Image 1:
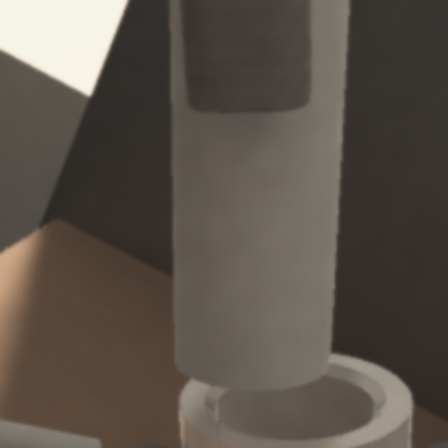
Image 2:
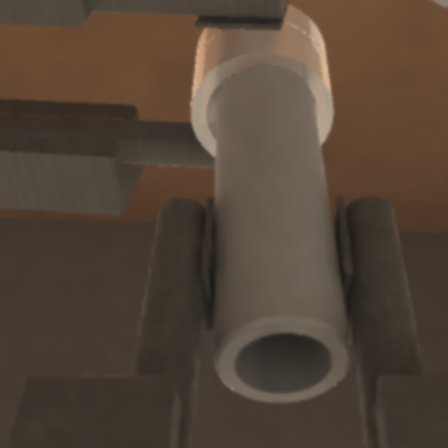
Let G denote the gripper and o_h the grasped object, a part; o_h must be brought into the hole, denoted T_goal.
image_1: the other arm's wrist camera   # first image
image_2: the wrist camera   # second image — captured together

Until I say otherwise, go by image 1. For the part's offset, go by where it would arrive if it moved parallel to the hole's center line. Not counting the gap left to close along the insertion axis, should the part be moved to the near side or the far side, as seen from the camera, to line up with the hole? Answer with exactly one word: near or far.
near
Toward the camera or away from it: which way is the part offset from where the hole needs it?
Away
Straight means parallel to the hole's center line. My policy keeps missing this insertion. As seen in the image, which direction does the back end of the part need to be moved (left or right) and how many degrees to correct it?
Left, 2.2 degrees
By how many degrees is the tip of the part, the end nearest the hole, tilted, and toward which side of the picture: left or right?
2.2° to the left
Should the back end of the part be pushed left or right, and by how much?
Left, 2.2°
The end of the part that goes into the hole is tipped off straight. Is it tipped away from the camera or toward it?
toward
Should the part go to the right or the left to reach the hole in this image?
The right
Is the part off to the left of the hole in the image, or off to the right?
It's off to the left.
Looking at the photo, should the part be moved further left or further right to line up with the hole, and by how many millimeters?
Further right, 5.6 mm
